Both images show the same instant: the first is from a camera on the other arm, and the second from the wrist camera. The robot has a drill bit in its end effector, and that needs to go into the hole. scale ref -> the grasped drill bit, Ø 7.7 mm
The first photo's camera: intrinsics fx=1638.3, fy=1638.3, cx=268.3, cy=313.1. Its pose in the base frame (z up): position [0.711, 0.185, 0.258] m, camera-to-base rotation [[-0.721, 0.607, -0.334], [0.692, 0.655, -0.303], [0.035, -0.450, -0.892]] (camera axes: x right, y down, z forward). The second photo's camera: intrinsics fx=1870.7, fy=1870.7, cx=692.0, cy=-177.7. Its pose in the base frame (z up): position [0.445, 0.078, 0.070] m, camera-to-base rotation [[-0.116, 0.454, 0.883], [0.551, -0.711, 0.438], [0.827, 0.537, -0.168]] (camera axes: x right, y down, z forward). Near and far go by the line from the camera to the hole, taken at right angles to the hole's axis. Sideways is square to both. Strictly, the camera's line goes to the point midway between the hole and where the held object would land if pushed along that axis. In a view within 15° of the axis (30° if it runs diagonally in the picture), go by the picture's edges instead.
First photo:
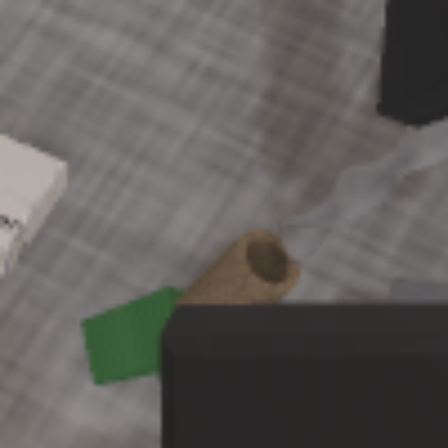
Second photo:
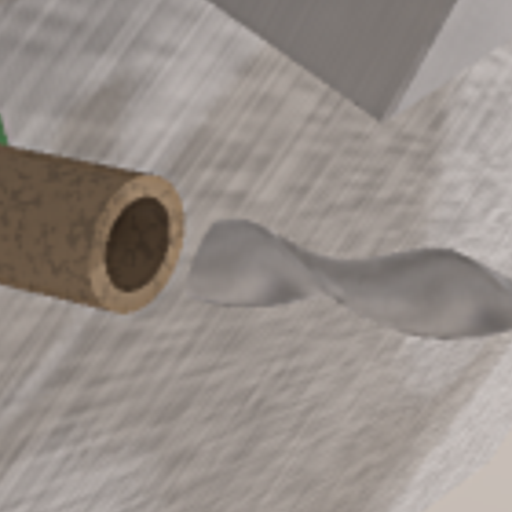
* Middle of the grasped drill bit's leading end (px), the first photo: [290, 240]
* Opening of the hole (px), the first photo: [267, 261]
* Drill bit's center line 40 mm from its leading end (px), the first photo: [436, 131]
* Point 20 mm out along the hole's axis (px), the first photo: [335, 196]
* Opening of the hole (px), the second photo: [138, 244]
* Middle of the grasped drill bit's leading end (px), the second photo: [204, 257]
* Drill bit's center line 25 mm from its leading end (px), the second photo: [466, 297]
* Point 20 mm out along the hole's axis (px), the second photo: [321, 284]
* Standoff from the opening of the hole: 7.1 mm
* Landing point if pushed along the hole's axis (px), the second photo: [141, 244]
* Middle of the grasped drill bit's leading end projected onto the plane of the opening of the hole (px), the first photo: [267, 263]

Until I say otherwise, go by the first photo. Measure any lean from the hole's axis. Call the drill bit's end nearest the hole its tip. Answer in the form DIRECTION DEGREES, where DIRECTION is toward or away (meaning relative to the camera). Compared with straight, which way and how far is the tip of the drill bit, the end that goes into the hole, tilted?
away 8

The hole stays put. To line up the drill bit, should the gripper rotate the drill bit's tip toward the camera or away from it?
Rotate the tip 8° toward the camera.

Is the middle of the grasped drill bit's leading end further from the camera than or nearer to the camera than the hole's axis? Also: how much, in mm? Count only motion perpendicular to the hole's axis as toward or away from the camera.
Nearer, 0.4 mm

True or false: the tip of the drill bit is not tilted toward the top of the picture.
False

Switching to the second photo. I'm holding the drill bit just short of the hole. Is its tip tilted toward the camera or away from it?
Toward the camera.

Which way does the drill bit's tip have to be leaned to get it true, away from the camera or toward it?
Away
